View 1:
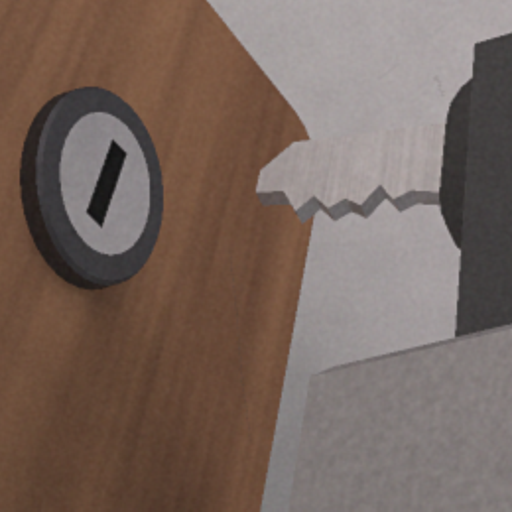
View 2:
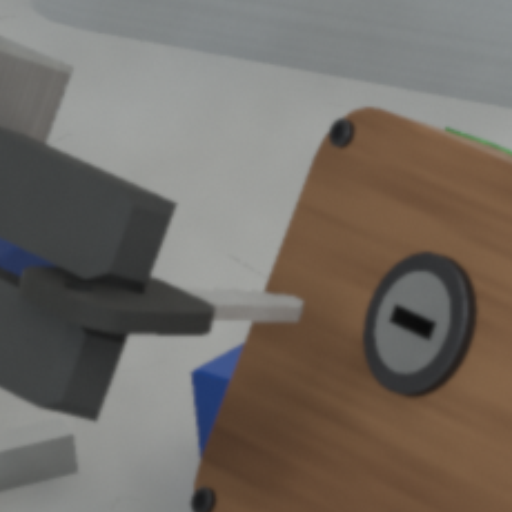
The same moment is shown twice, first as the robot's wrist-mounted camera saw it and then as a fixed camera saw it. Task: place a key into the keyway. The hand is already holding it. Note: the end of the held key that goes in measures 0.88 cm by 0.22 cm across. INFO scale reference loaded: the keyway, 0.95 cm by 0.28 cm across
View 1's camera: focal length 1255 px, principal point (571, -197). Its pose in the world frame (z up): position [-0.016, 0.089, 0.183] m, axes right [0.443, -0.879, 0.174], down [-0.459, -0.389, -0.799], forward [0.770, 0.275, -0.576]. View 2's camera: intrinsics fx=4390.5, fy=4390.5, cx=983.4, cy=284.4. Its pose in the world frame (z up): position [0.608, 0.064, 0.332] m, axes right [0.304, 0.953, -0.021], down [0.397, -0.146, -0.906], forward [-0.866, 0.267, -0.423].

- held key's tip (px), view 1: (261, 187)
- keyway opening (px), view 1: (106, 182)
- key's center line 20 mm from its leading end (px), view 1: (453, 164)
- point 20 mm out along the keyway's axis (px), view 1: (272, 134)
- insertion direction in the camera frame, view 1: [-0.93, 0.31, 0.21]
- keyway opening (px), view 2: (412, 322)
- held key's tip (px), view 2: (296, 306)
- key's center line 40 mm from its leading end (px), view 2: (58, 298)
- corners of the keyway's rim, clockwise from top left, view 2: (395, 303), (437, 322), (430, 341), (388, 321)
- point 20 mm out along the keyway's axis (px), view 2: (310, 292)
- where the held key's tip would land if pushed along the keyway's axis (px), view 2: (388, 332)
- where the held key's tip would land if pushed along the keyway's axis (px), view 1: (111, 229)
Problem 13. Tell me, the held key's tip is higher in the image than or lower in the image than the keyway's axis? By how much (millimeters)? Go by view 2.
lower, 2.3 mm
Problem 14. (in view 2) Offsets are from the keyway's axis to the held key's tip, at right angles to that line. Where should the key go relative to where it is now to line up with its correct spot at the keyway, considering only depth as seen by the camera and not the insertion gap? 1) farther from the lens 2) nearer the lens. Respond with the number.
2
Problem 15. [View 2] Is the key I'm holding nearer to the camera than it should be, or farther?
It's farther than it should be.
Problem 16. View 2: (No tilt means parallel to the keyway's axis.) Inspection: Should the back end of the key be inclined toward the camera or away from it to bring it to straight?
The back end should be inclined 2° toward the camera.
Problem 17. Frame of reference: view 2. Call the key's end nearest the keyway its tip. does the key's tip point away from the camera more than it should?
no
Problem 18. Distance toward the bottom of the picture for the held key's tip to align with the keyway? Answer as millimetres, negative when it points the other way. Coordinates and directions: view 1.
-4.8
